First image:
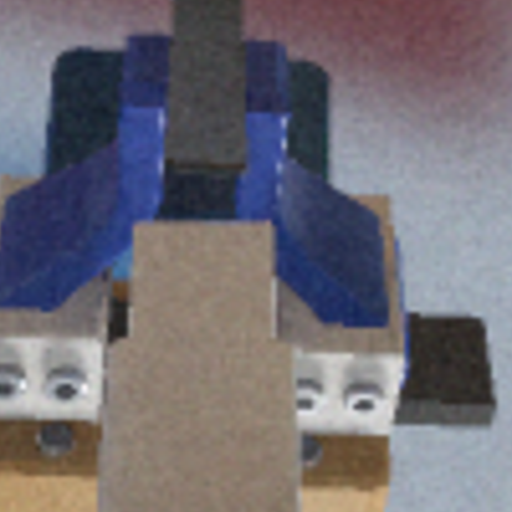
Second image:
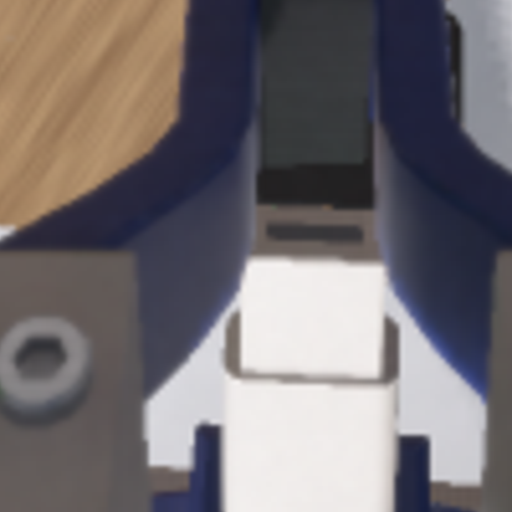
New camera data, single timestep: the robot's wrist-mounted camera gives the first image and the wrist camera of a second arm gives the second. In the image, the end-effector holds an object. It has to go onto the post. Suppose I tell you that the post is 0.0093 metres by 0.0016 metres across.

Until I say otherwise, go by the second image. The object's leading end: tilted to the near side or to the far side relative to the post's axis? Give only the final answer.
far side

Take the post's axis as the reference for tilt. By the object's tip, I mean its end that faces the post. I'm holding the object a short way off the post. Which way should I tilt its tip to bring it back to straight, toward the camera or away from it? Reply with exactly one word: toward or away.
toward

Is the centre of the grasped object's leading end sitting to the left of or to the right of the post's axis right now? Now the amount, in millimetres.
0 mm

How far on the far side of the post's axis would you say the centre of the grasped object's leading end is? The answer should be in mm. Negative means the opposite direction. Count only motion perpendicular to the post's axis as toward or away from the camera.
0
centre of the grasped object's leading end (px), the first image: [203, 241]
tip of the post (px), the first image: [205, 170]
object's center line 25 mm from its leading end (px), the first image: [200, 453]
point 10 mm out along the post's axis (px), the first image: [204, 221]
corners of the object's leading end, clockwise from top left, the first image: [134, 220], [274, 221], [271, 263], [135, 261]
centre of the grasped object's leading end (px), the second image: [314, 232]
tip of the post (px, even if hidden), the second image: [314, 158]
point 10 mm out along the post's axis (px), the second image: [314, 213]
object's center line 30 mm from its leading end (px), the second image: [310, 448]
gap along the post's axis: 14 mm
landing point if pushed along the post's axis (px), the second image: [315, 158]
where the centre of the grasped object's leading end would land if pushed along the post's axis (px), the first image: [204, 170]
